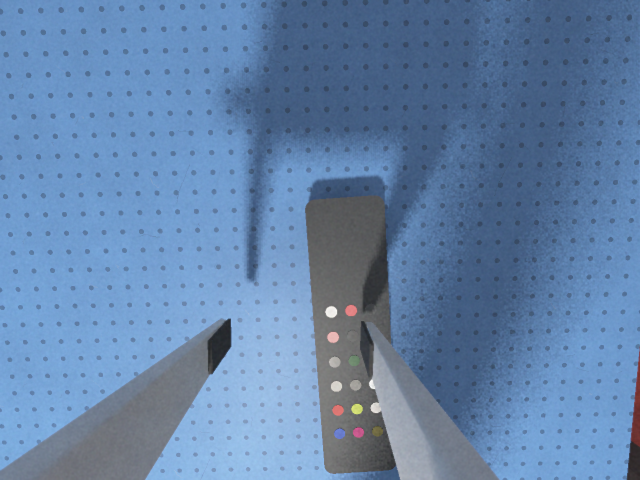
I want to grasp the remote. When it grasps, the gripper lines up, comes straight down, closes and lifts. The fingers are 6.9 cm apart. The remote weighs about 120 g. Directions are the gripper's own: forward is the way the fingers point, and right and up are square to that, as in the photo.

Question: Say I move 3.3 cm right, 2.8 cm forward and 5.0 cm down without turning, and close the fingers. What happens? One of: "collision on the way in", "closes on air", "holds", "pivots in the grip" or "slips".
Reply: holds
